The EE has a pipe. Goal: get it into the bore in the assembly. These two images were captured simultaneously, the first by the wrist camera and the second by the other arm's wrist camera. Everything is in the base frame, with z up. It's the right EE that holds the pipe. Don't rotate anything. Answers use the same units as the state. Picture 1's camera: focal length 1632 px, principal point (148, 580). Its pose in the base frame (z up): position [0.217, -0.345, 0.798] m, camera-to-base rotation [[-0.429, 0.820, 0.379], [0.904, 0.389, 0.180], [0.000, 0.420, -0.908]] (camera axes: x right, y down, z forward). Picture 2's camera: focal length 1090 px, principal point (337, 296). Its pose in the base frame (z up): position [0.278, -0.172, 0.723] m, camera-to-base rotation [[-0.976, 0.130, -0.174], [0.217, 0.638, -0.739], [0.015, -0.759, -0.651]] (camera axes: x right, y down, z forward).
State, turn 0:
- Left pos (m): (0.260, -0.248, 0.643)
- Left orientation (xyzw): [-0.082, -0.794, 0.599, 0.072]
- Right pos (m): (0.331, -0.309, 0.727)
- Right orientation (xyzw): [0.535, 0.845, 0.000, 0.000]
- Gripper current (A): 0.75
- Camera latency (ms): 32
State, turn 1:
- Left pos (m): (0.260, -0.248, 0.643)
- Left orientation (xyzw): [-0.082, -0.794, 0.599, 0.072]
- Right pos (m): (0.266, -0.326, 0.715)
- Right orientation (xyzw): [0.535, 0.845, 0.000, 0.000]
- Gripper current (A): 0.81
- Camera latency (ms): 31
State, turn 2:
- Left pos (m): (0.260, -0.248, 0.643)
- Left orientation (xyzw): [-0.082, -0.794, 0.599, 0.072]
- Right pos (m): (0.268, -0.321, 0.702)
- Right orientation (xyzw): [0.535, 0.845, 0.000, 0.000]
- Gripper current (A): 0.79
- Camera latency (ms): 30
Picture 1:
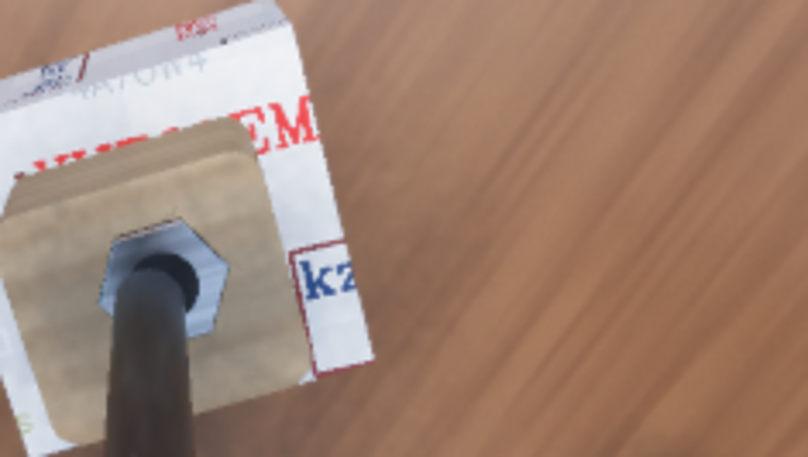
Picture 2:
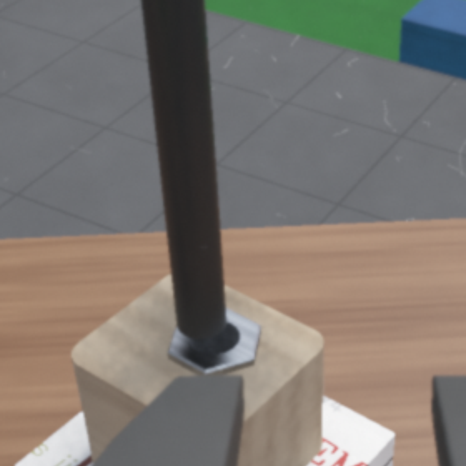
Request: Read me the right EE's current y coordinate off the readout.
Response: -0.321 m
